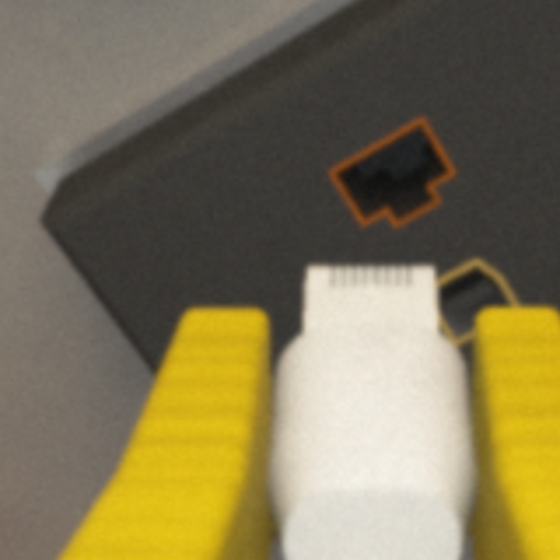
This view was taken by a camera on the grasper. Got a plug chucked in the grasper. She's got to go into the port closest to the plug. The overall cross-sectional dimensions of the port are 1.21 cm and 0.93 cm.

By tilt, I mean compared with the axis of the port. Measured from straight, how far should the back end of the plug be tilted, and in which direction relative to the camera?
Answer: 6°, toward the camera
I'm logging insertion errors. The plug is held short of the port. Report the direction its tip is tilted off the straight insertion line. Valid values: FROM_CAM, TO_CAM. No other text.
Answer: TO_CAM
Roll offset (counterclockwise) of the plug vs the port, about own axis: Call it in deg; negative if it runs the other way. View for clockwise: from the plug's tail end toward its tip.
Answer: -31
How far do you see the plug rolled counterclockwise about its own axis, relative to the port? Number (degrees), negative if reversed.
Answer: -31
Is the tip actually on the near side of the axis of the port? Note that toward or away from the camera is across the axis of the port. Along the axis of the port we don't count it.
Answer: yes
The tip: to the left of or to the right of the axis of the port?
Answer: left
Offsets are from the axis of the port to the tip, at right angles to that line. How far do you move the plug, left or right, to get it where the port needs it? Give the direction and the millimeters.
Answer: 2.5 mm right
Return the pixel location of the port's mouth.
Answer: (392, 172)
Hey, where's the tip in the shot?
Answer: (370, 297)
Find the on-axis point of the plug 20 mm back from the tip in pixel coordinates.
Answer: (371, 418)
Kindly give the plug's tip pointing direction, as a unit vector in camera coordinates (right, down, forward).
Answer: [0.00, -0.60, 0.80]
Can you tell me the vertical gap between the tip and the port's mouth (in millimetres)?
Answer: 45.3
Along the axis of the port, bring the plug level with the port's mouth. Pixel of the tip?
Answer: (370, 140)
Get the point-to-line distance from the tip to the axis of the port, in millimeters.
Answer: 4.7
